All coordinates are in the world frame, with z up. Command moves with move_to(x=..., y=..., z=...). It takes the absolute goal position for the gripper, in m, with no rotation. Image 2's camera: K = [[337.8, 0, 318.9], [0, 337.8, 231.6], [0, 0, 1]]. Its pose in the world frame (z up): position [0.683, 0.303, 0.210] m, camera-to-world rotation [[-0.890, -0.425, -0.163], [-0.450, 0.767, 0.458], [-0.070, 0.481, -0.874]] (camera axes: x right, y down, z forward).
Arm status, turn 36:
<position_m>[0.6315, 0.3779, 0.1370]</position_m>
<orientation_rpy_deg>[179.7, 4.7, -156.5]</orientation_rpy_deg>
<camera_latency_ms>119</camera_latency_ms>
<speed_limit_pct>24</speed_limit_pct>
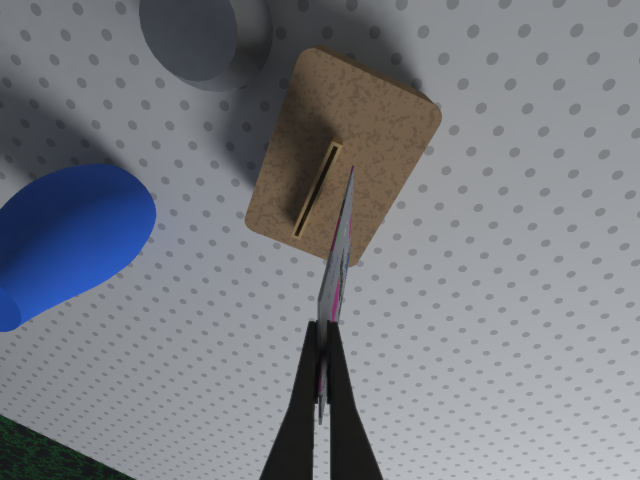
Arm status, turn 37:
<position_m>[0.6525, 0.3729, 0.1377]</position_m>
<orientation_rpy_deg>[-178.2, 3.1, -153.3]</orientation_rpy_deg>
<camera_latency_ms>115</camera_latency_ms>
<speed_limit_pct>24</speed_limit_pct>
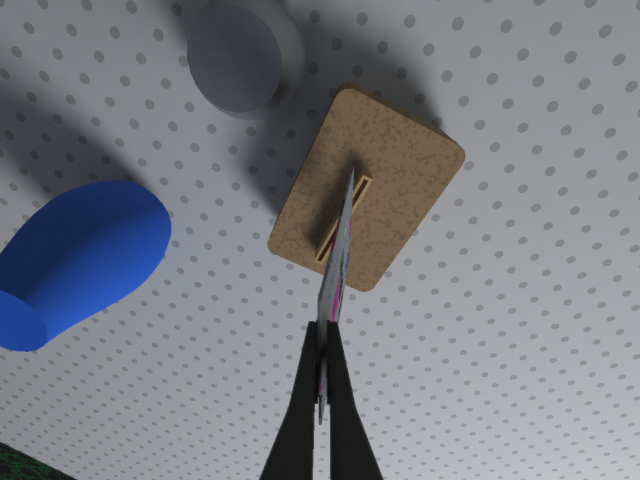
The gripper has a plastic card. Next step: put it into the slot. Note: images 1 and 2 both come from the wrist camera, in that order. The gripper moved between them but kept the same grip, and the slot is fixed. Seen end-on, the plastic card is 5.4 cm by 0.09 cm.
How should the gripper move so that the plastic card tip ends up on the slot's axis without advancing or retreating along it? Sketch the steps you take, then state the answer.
Now at [0.6525, 0.3729, 0.1377]
Move by [-0.0009, 0.0117, 0.0000]
x: 0.6525 - 0.0009 = 0.6516
y: 0.3729 + 0.0117 = 0.3846
z: 0.1377 + 0.0000 = 0.1377
=> move_to(x=0.6516, y=0.3846, z=0.1377)
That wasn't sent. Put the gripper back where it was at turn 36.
move_to(x=0.6315, y=0.3779, z=0.1370)
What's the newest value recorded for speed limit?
24%
